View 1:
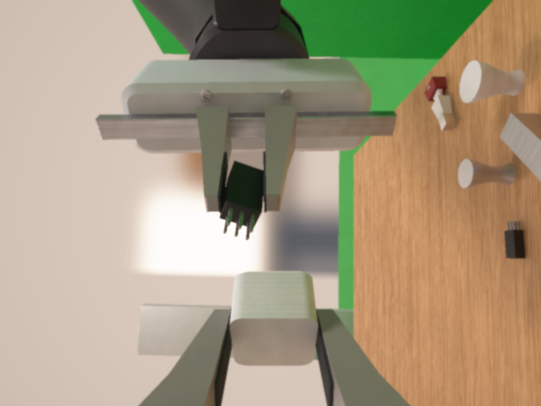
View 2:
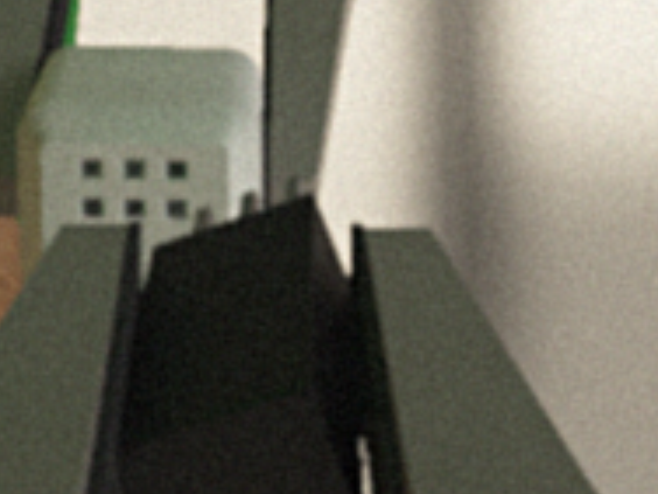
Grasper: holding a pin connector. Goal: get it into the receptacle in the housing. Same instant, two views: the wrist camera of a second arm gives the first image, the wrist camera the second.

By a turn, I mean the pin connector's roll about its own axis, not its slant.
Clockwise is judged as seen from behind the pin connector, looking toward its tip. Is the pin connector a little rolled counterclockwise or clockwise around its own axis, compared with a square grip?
Counterclockwise
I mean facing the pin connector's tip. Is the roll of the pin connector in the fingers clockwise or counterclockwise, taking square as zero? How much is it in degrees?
Clockwise, 22 deg
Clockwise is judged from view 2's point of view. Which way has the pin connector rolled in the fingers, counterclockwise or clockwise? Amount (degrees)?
Counterclockwise, 22 deg
